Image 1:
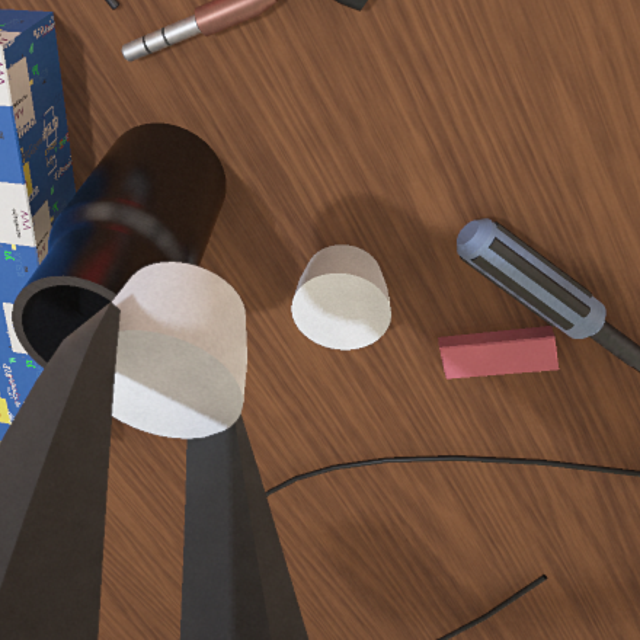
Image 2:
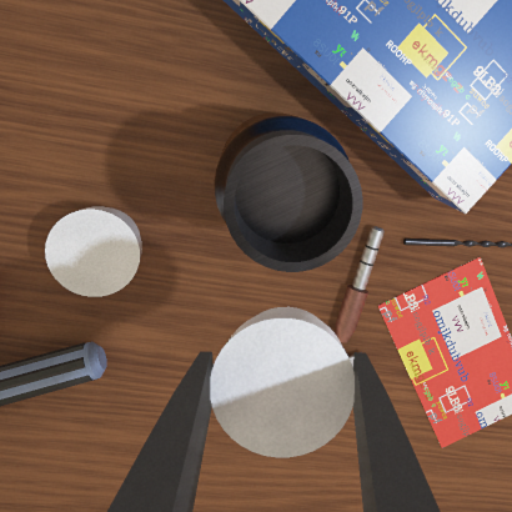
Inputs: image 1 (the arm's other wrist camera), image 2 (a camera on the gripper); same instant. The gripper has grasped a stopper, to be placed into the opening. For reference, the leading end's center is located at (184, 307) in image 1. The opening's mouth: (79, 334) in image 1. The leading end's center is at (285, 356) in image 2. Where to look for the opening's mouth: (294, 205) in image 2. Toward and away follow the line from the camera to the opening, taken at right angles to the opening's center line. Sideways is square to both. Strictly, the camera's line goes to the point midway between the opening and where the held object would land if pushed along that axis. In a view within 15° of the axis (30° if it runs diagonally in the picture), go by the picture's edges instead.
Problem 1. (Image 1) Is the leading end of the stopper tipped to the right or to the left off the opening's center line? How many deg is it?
3° left
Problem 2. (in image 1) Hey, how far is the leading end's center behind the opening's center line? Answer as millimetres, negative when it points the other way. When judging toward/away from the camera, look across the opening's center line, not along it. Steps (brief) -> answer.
Leading end at (184, 307), opening at (79, 334)
Gap along the axis ≈ 11.4 mm
Pushed straight in, it lands at (195, 278)
Its miss has a component of 100.2 px toward the viewer
Scale that way ≈ 2.79 px/mm
Offset = 100.2 / 2.79 = 35.9 mm
Final answer: -35.9
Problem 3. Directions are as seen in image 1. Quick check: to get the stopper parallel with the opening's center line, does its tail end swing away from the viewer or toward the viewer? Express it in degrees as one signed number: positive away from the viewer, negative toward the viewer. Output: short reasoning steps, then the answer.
If it were straight, the stopper would be seen about 42° from end-on
It's seen about 49° from end-on
Its tail end leans 49 - 42 = 7° away from the viewer, so its leading end points toward the viewer
Final answer: -7
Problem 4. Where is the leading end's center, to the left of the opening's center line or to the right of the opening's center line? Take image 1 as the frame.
right
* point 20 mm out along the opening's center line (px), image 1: (50, 387)
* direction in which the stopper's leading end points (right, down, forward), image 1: [0.22, -0.62, 0.75]
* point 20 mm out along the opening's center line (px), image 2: (301, 218)
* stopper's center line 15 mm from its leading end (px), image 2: (283, 376)
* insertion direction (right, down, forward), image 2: [-0.14, -0.21, 0.97]
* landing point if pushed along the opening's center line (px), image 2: (282, 340)
